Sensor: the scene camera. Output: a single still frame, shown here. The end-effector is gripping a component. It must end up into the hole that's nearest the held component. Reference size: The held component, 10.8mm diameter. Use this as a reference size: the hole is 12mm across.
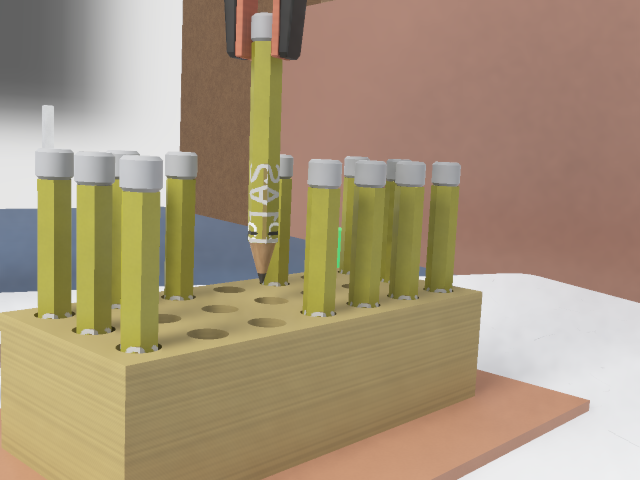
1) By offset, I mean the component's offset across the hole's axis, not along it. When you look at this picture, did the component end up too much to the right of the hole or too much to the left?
left

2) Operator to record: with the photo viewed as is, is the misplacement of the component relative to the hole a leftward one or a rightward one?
Leftward

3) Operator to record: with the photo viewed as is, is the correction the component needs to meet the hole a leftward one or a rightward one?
Rightward
